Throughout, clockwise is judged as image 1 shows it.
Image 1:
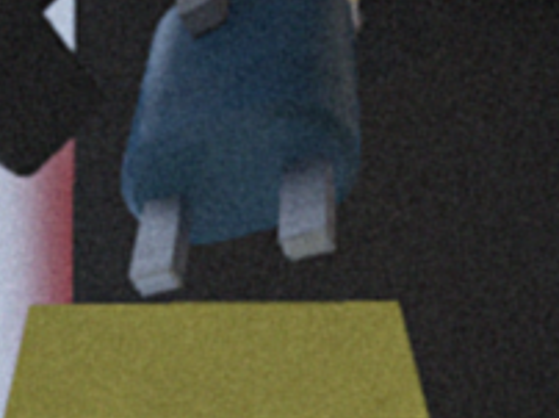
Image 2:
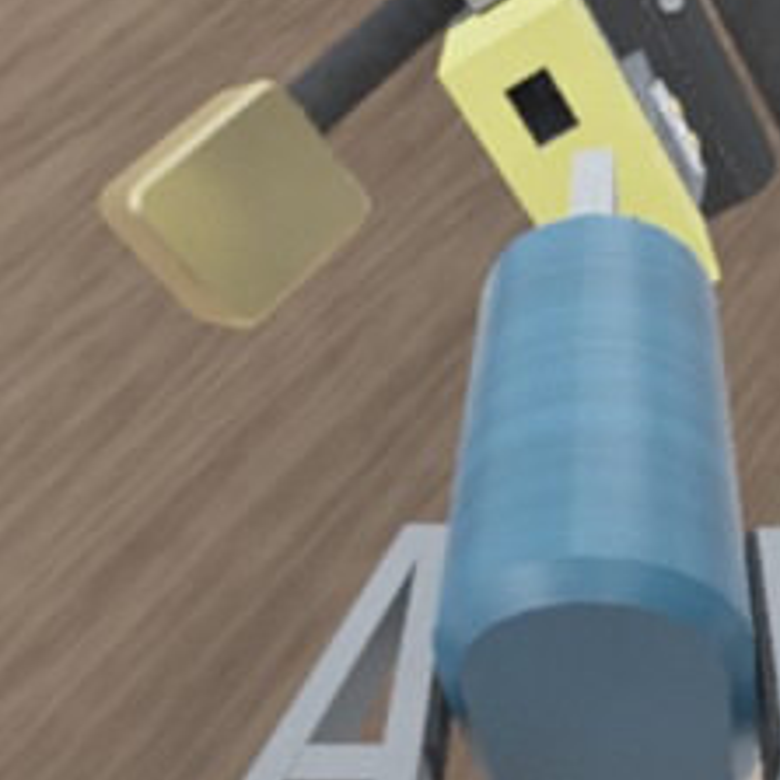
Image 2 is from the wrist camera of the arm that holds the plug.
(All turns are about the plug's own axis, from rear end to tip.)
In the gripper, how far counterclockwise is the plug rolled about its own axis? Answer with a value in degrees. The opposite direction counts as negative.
-7
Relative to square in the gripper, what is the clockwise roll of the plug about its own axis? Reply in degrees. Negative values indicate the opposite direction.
7
